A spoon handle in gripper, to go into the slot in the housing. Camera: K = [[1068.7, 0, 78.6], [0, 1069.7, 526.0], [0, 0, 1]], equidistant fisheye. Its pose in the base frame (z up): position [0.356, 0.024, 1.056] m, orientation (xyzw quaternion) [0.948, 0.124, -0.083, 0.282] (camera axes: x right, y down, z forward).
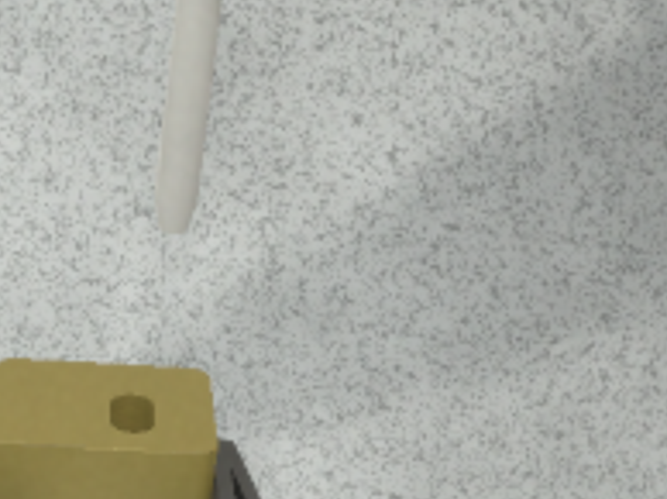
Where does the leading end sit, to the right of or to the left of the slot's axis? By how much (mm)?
right, 3.4 mm
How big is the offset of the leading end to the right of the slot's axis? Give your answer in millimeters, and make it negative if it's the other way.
3.4
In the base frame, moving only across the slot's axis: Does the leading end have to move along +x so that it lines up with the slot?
no
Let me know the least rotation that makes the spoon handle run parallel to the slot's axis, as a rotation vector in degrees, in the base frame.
[11, 1, 1]
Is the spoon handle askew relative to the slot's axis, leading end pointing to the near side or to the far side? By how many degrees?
near side, 11 degrees
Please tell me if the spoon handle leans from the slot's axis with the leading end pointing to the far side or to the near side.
near side
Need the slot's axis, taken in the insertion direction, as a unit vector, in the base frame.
[0.13, -0.99, -0.08]
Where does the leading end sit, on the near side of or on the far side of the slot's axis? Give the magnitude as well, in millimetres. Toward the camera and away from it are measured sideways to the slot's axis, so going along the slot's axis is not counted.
near side, 2.3 mm
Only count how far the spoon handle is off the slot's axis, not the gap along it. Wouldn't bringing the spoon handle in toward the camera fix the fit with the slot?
No
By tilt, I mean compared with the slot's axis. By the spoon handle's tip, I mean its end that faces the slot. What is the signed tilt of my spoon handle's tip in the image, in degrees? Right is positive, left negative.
-2°
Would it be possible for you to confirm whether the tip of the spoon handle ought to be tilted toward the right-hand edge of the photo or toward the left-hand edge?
It ought to be tilted toward the right-hand edge.
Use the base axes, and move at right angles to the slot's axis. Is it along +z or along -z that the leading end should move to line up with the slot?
-z
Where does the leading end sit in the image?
(171, 229)
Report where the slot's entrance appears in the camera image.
(132, 413)
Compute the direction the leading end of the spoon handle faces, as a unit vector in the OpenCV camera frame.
[-0.10, 0.89, 0.44]
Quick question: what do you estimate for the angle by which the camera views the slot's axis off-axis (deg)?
59 degrees
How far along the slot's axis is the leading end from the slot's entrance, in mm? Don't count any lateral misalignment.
30.0 mm
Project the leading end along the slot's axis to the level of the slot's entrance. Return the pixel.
(155, 423)
